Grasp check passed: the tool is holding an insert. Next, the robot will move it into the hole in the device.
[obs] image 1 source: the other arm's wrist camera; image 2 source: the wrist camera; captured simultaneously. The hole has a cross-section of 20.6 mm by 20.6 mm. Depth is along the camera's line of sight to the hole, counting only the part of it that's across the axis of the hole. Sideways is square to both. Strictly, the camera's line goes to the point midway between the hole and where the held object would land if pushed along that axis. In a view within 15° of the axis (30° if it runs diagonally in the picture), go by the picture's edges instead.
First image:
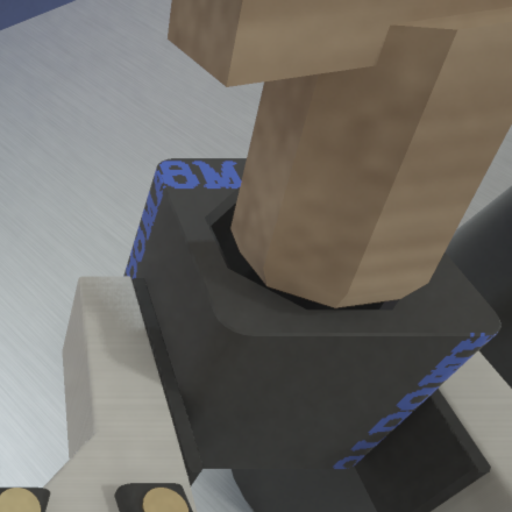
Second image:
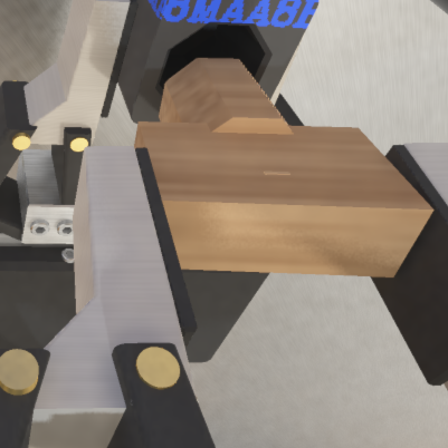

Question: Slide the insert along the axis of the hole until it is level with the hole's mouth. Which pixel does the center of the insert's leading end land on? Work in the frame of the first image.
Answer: x=317, y=268
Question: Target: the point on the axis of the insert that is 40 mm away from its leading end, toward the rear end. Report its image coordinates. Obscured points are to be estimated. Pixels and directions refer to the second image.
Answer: x=265, y=209
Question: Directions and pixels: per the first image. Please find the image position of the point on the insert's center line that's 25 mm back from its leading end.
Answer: x=409, y=24
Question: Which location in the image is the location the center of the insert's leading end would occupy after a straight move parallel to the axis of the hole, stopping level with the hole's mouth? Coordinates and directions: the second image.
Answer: x=201, y=90
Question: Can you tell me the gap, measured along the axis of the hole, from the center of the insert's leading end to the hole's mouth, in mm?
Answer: 1.6 mm
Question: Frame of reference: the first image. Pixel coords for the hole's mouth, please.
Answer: x=307, y=241
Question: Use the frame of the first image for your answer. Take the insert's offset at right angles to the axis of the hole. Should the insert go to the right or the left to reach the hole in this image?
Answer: The left
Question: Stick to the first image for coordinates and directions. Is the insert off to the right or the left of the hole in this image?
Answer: The right
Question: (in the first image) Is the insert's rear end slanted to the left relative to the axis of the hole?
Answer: yes
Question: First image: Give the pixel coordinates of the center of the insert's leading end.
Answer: x=324, y=258
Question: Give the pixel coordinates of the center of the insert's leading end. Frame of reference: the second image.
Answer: x=204, y=94
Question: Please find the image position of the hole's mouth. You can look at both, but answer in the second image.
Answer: x=212, y=71
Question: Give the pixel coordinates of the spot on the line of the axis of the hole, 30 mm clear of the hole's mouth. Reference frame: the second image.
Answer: x=269, y=165
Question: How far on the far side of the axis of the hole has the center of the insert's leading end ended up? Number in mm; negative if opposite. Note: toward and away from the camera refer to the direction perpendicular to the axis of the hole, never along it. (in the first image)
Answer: -4.1
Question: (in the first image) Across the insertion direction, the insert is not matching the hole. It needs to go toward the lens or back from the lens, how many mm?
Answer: Back from the lens, 4.1 mm.
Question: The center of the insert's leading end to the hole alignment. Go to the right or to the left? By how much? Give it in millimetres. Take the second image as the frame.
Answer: right, 3.7 mm
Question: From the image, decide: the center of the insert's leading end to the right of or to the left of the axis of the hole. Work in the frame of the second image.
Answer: left
